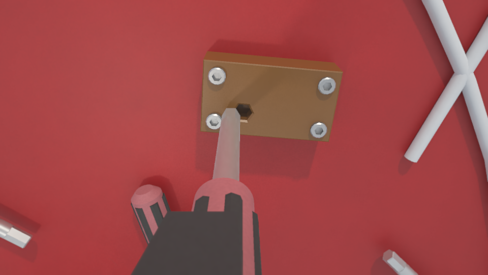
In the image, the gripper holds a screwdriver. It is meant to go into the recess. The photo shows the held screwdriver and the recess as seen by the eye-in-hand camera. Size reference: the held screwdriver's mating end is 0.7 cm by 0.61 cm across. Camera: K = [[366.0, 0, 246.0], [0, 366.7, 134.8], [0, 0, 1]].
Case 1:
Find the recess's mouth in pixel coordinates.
(242, 112)

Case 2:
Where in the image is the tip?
(231, 115)

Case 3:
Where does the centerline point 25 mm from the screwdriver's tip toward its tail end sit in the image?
(228, 143)

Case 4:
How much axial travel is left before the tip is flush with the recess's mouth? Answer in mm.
3.8 mm

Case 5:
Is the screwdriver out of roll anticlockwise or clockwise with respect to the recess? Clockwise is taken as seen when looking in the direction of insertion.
Anticlockwise

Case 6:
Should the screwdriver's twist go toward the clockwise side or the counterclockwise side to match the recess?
clockwise
